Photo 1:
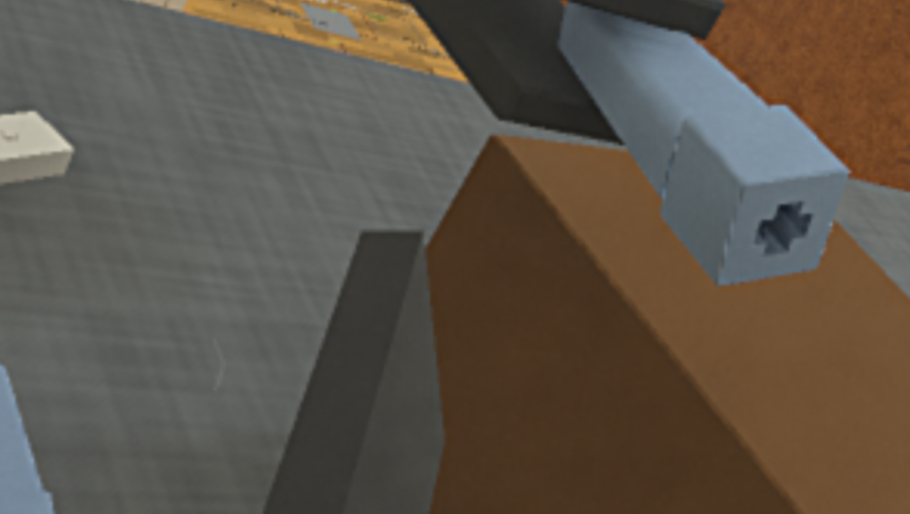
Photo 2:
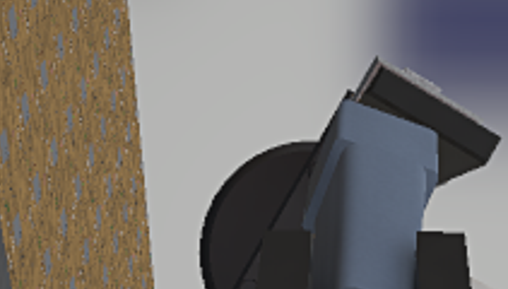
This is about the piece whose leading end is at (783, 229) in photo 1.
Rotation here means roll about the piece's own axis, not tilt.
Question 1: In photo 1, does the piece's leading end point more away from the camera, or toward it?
Toward
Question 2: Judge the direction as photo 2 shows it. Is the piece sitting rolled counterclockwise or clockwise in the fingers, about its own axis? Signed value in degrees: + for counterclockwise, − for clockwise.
-19.7
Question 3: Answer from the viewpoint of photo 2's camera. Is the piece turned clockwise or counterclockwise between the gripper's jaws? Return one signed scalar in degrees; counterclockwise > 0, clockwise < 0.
-19.7
